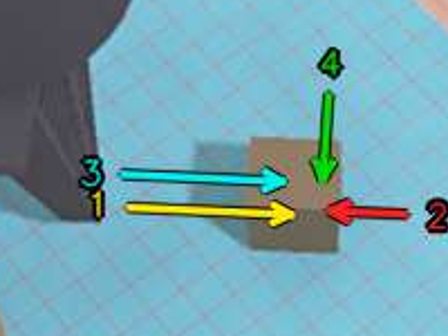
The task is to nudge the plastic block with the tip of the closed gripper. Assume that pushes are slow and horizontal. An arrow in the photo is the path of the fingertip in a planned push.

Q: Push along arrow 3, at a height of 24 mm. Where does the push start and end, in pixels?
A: From (122, 174) to (282, 181)

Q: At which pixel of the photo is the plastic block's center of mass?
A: (295, 196)

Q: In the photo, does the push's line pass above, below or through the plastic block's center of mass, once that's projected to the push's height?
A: Through it

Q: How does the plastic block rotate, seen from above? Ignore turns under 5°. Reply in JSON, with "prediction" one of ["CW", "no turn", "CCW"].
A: {"prediction": "no turn"}
